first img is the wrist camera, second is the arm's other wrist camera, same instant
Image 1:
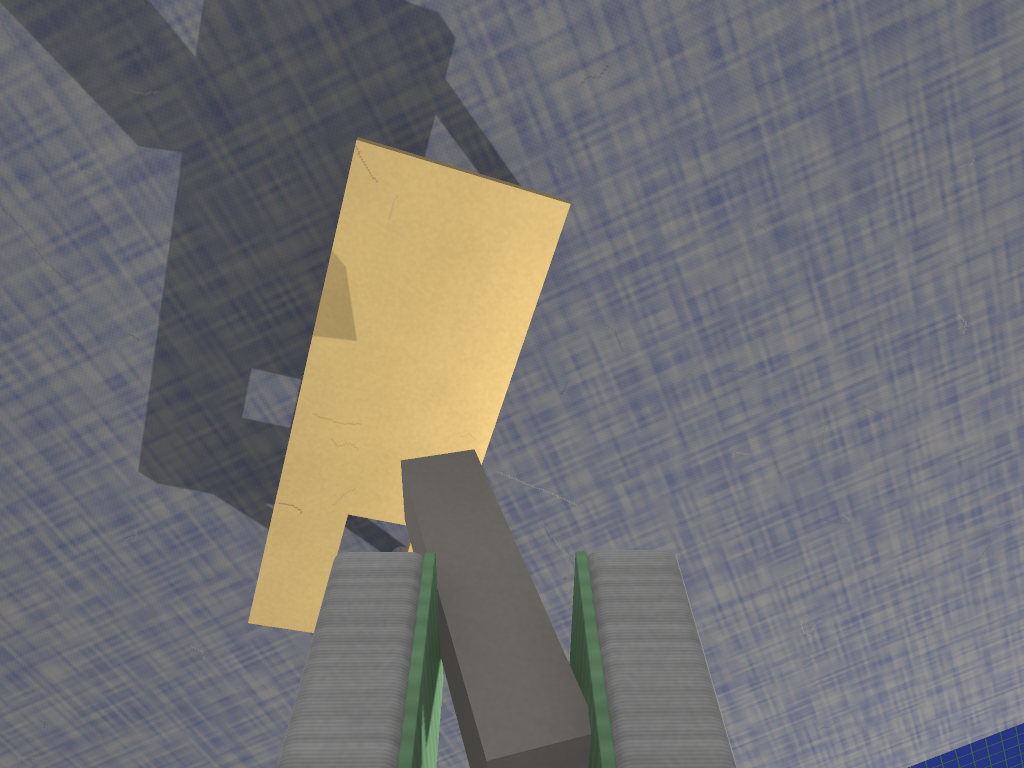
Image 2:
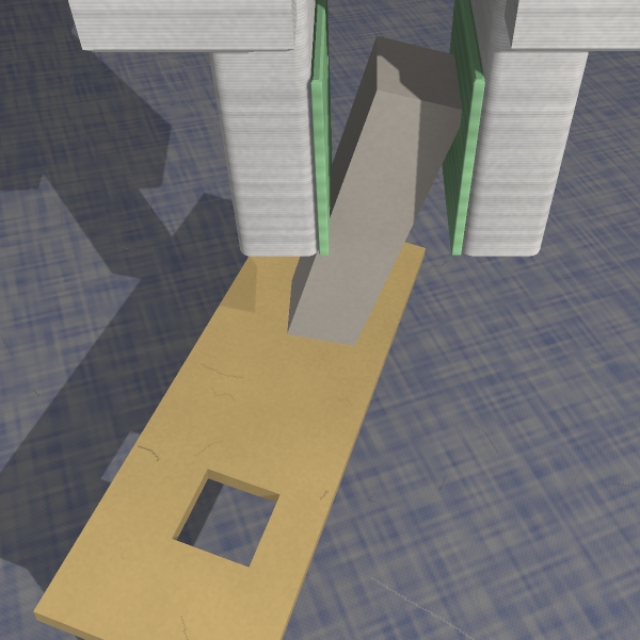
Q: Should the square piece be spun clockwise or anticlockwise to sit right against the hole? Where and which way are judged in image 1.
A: clockwise
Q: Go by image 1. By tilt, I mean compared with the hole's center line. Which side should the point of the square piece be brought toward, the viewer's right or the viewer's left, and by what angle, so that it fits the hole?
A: The viewer's right, 10°
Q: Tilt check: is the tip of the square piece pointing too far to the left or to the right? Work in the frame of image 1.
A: left
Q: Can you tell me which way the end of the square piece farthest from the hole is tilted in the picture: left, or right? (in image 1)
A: Right
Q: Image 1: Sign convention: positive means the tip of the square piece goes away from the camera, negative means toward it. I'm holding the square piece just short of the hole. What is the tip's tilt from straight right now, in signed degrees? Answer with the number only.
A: -3
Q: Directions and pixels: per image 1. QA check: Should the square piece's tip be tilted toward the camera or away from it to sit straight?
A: The tip should be tilted 3° away from the camera.
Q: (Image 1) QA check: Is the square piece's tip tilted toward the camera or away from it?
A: The tip is tilted 3° toward the camera.
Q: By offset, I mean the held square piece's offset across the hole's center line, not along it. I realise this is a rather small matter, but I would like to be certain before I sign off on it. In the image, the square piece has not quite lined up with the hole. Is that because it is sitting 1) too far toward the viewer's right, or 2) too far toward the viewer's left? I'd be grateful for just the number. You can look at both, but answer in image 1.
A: 1
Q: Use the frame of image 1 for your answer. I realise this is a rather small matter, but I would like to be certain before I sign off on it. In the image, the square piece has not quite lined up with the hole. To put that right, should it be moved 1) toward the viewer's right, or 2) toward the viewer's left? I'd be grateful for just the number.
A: 2
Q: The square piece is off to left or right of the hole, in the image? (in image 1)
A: Right
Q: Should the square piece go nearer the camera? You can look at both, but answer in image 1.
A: No
